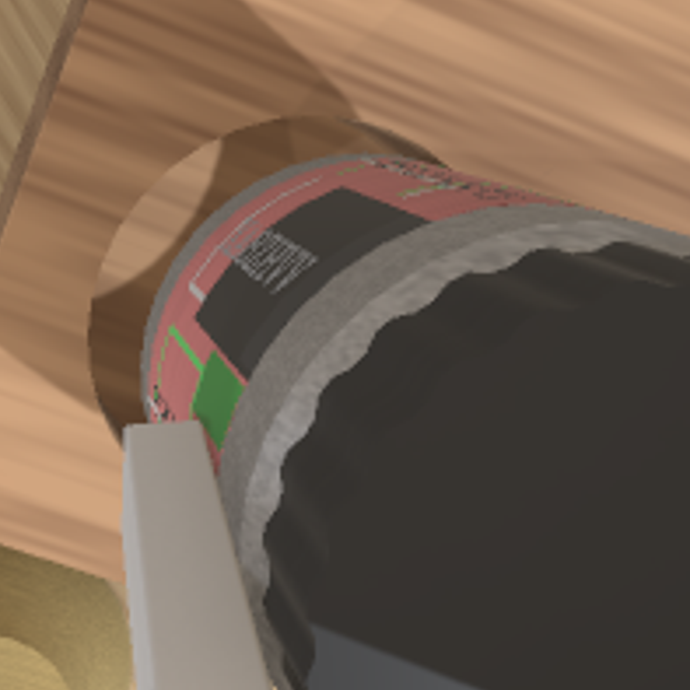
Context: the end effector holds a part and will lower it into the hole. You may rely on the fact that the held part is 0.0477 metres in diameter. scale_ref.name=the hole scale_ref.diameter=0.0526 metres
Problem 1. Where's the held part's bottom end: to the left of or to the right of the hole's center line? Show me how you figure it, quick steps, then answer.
Leading end at [341, 359], hole at [299, 334]
Gap along the axis ≈ 9.3 mm
Pushed straight in, it lands at [318, 341]
Its miss has a component of 19.6 px to the right
Scale that way ≈ 7.98 px/mm
Offset = 19.6 / 7.98 = 2.5 mm
So: Right
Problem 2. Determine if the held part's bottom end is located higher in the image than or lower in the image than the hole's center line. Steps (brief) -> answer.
Leading end at [341, 359], hole at [299, 334]
Gap along the axis ≈ 9.3 mm
Pushed straight in, it lands at [318, 341]
Its miss has a component of 7.3 px toward the bottom of the picture
Scale that way ≈ 7.92 px/mm
Offset = 7.3 / 7.92 = 0.9 mm
So: Lower
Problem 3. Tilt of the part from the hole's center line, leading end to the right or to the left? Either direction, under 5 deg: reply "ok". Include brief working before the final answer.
Leading end at [341, 359]
50 mm back along its center line: [530, 519]
If it were straight, that would be at [530, 515]
The difference has a component of 0.3 px to the right
At about 12.46 px/mm, that's 0.3 / 12.46 = 0.0 mm
Its rear end leans asin(0.0 / 50) = 0° that way
So: ok
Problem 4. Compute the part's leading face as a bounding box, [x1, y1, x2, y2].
[155, 170, 523, 532]
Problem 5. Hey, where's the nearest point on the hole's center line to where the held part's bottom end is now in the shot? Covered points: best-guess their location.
[321, 352]
